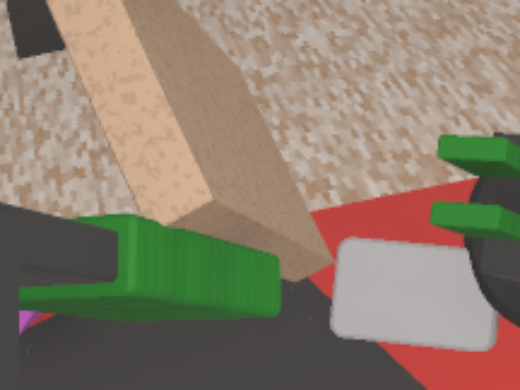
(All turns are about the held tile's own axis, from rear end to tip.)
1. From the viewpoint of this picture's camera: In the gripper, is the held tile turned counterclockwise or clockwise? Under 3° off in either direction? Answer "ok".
Counterclockwise
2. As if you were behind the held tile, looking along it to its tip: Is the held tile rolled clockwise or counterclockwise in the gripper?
Counterclockwise
